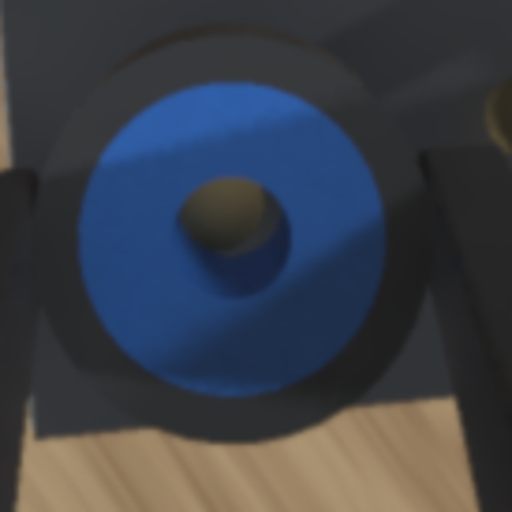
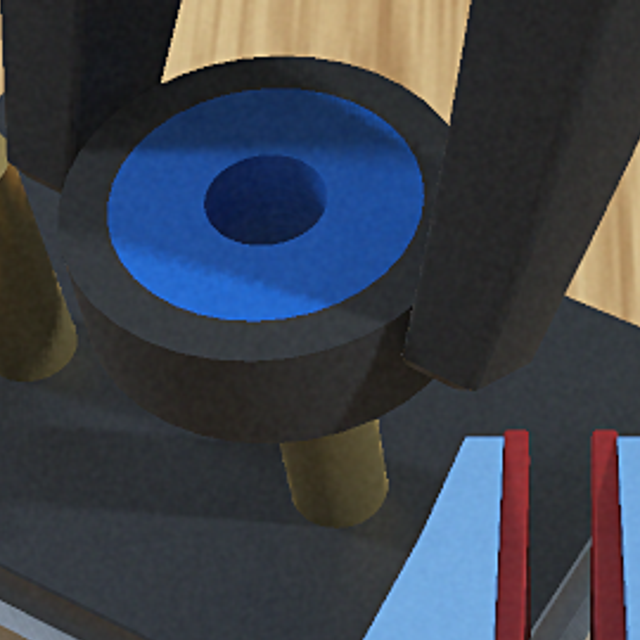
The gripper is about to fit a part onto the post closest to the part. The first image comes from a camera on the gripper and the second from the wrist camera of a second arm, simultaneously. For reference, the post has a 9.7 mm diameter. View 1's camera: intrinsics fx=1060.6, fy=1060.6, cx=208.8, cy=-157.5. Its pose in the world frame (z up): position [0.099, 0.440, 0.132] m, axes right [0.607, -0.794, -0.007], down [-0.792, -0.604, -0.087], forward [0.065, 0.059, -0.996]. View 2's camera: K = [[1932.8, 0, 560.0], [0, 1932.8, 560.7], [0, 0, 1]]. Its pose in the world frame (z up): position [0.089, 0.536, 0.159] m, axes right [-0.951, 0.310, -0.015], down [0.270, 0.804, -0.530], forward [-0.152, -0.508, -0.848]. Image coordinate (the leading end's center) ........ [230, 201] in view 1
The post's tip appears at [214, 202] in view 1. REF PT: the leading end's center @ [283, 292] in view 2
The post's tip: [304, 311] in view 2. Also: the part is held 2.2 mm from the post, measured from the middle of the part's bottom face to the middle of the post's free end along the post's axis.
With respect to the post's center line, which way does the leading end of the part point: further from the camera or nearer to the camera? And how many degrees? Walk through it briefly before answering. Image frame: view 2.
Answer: Leading end at [283, 292]
10 mm back along its center line: [268, 212]
If it were straight, that would be at [267, 214]
The difference has a component of 1.3 px further from the camera
At about 8.97 px/mm, that's 1.3 / 8.97 = 0.1 mm
Its back end leans asin(0.1 / 10) = 1° that way, so its leading end points nearer to the camera
=> nearer, 1 degree

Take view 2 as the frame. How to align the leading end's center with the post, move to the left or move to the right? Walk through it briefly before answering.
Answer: Leading end at [283, 292], post at [304, 311]
Gap along the axis ≈ 2.2 mm
Pushed straight on, it lands at [286, 308]
Its miss has a component of 16.7 px to the left
Scale that way ≈ 11.38 px/mm
Offset = 16.7 / 11.38 = 1.5 mm
=> right
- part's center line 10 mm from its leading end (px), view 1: [231, 232]
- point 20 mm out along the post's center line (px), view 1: [213, 265]
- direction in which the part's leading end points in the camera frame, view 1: [0.01, 0.07, 1.00]
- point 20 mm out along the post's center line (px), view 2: [272, 150]
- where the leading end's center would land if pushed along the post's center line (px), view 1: [229, 195]
